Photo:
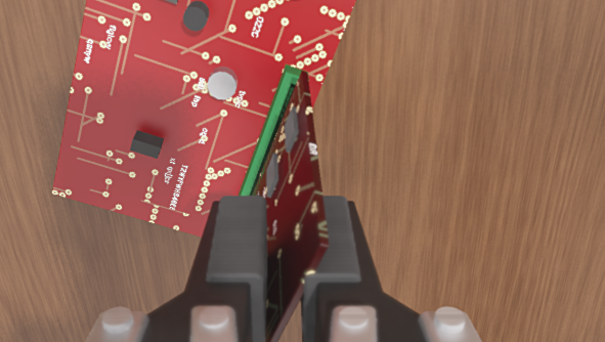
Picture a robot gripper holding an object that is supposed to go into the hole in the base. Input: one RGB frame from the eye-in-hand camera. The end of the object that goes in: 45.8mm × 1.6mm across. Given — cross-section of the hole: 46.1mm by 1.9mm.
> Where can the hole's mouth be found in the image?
(266, 157)

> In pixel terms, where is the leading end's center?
(274, 144)

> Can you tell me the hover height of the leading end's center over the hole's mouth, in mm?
7.5 mm

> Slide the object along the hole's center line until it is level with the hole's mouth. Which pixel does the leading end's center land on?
(275, 133)

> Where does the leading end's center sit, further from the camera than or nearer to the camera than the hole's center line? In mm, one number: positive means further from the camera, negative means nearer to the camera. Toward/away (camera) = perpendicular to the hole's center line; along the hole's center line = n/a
-7.5

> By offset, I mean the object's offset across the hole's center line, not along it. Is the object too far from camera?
No

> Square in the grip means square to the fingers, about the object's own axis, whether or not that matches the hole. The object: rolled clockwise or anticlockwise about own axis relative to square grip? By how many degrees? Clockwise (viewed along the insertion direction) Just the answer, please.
clockwise, 19°

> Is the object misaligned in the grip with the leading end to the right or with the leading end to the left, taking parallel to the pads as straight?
left

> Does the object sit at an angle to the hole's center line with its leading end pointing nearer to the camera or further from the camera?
nearer

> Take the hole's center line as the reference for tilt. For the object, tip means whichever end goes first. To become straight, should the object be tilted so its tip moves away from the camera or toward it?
It should be tilted so its tip moves away from the camera.

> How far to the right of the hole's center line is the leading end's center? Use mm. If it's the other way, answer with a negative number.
+2.1

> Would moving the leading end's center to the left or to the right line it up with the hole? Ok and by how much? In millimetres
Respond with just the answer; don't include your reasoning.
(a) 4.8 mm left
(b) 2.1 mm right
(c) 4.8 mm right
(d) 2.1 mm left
d

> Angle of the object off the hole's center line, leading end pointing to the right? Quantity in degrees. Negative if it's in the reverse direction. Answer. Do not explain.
-2

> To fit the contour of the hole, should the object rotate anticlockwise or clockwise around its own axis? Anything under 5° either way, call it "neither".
neither
